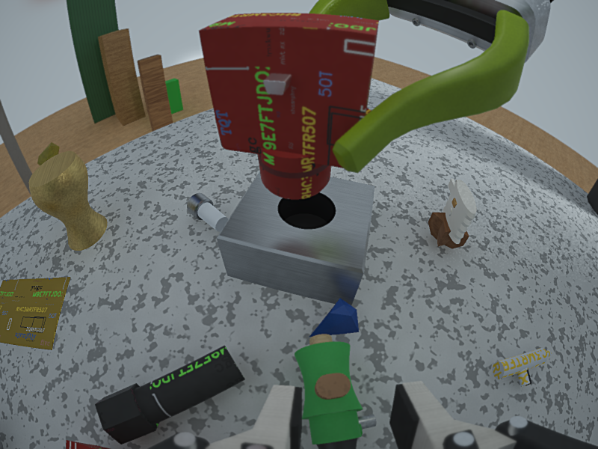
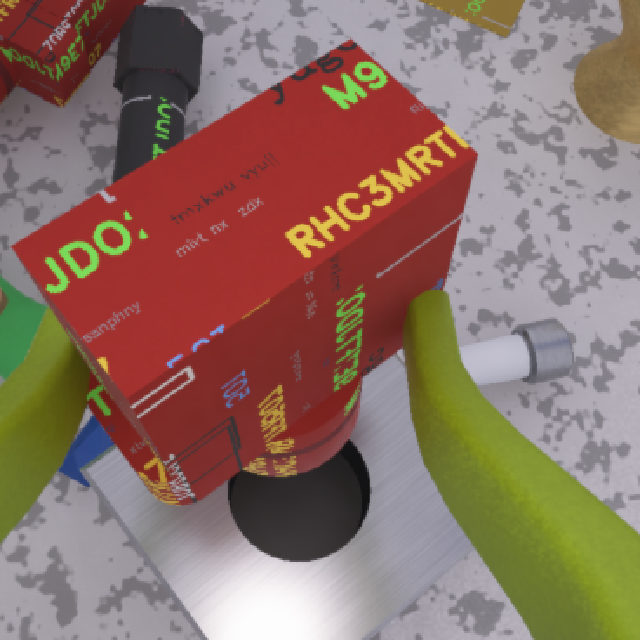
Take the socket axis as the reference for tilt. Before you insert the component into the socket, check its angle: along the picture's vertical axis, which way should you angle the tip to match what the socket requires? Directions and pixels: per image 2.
Up
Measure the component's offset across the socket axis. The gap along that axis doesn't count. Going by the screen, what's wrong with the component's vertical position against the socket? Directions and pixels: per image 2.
It's high
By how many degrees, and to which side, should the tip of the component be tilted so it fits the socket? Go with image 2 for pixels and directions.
4° to the left
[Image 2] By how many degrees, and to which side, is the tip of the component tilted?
4° to the right
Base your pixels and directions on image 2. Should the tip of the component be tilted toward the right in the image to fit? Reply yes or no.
no
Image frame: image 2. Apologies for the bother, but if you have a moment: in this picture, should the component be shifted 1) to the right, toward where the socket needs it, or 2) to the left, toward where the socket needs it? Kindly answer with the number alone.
1
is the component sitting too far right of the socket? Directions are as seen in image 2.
no
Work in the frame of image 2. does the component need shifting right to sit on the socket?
yes
